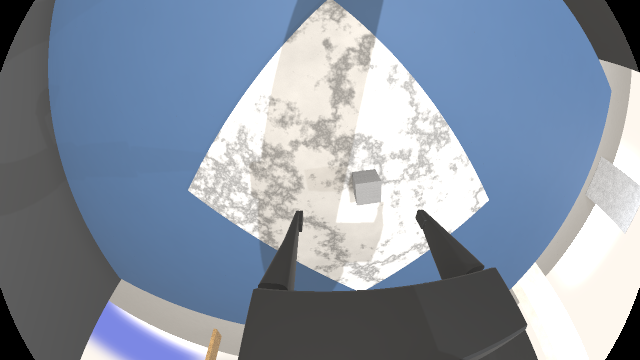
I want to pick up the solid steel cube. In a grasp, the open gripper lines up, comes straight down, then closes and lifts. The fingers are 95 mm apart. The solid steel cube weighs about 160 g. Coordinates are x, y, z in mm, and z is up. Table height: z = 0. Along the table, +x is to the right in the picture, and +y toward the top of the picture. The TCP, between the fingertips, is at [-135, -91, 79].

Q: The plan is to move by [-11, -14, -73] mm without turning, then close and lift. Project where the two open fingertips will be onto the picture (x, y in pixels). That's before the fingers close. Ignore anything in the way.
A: [298, 183] and [381, 184]

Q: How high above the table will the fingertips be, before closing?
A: 6 mm

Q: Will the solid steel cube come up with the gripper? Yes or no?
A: Yes
